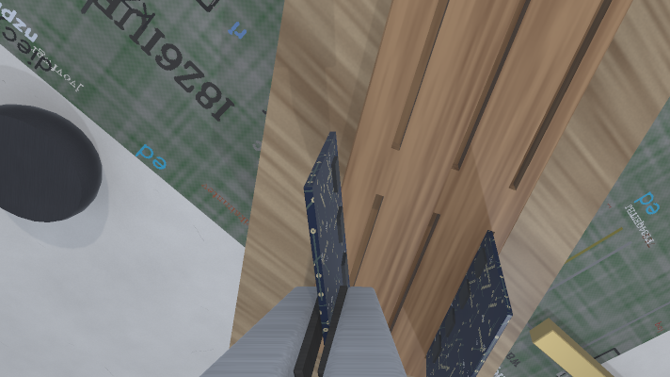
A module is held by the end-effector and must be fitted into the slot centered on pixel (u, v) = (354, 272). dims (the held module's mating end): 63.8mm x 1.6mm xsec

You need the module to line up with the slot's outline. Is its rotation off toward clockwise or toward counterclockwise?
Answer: It's off toward counterclockwise.
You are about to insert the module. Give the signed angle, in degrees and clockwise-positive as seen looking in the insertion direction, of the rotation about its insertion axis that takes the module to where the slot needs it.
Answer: +20°
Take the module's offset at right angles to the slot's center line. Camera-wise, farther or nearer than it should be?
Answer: Nearer
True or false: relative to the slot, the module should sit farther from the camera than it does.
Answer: True
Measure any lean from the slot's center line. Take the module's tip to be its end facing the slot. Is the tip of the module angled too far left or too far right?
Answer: Too far left
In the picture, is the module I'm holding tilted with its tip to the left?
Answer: Yes
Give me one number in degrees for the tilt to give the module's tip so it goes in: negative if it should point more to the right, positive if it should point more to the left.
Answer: -3°
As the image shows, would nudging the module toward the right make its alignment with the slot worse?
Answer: No
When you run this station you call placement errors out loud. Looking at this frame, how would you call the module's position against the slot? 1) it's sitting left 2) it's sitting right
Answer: 1
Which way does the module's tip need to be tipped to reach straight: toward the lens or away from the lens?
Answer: Toward the lens, by 7°.
